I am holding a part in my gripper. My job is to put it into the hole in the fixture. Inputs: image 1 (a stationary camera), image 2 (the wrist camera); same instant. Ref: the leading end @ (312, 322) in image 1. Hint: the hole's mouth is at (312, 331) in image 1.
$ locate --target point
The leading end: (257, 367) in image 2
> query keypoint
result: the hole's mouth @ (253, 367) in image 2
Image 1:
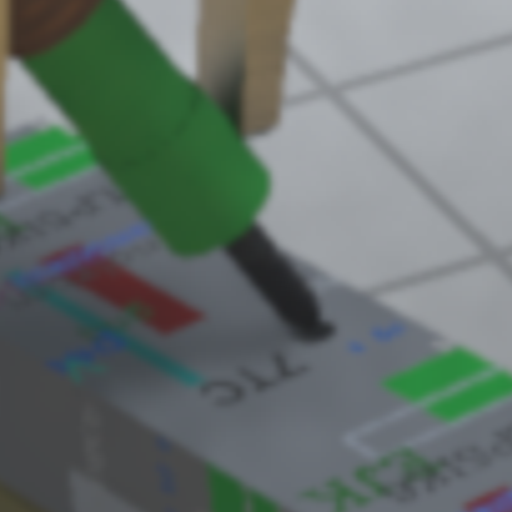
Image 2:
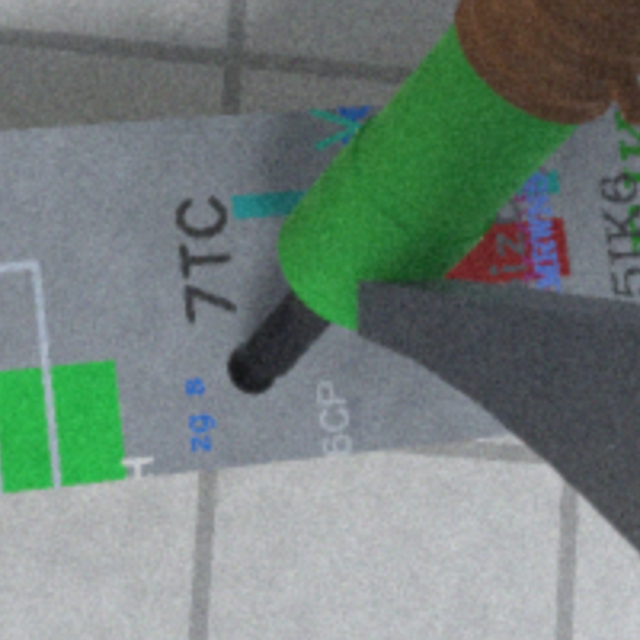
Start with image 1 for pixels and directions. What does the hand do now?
Tilt the part's rear end 29° to the right and 8° away from the viewer, pivoting on its leading end. Then slide it straight in.
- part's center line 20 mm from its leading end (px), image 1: (177, 159)
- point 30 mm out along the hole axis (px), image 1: (281, 2)
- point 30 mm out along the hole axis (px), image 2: (445, 360)
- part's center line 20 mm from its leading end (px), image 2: (389, 217)
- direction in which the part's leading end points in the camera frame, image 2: [-0.33, 0.58, 0.74]
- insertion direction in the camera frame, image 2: [-0.24, 0.13, 0.96]
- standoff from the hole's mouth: 0.8 mm
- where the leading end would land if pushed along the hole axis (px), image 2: (253, 368)
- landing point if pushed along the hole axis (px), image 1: (313, 331)

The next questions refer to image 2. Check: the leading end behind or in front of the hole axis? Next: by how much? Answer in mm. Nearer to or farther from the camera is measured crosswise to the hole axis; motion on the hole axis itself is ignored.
0.0 mm

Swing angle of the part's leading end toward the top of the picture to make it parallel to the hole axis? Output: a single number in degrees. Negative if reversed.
28

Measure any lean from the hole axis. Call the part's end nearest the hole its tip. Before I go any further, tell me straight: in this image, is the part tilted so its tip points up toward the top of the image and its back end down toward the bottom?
No
